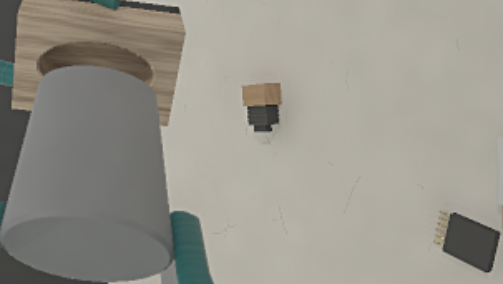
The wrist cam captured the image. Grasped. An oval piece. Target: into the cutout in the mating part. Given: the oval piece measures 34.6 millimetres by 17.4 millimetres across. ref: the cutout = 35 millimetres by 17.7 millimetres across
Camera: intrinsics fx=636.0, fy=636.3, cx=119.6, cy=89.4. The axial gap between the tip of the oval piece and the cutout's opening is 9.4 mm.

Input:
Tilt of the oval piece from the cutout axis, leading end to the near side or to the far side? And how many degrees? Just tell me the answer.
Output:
0 deg
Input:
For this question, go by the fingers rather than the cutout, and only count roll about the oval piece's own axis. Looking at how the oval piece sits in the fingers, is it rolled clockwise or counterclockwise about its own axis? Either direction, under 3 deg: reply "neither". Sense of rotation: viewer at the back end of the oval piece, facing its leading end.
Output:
Clockwise
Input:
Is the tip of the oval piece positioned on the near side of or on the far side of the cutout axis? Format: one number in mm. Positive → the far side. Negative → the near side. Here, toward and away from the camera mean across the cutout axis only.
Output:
2.4
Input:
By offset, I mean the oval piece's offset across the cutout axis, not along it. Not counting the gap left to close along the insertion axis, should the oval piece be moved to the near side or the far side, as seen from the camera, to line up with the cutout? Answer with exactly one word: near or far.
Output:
near
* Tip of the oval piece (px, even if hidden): (98, 92)
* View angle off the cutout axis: 25 deg
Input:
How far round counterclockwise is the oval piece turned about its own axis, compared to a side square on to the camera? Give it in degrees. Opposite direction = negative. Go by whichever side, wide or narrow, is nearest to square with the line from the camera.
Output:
-5
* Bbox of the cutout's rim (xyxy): [38, 43, 153, 98]
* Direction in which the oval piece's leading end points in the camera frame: [0.00, -0.45, 0.89]
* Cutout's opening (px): (96, 71)
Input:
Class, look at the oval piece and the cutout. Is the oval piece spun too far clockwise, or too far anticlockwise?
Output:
clockwise
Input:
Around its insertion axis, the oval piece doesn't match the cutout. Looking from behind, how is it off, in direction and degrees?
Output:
Clockwise by 2°
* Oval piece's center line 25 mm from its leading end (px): (95, 137)
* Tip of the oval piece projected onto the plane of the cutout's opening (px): (99, 78)
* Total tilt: 1 deg
